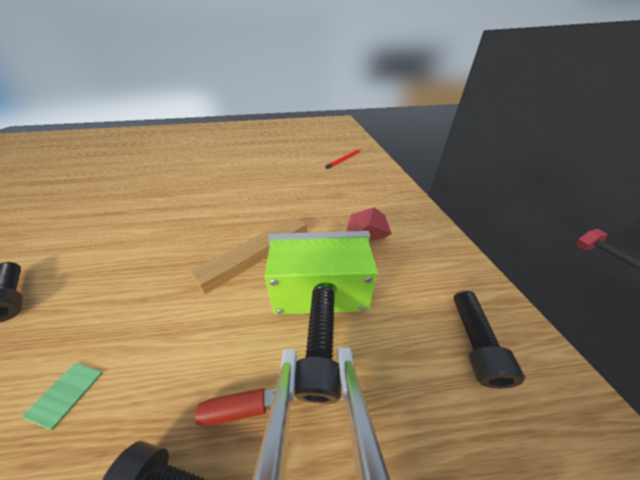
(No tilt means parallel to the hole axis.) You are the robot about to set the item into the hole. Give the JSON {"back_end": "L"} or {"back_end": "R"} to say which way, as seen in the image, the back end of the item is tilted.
{"back_end": "L"}
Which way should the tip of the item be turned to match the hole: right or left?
Left
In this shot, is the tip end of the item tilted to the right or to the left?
It's tilted to the right.
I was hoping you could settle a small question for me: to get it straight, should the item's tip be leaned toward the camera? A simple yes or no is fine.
No
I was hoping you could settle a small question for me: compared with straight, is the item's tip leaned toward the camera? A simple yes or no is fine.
Yes
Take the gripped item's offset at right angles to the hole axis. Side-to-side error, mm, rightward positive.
-1.4 mm
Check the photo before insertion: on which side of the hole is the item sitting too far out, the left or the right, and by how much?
The left, 1.4 mm
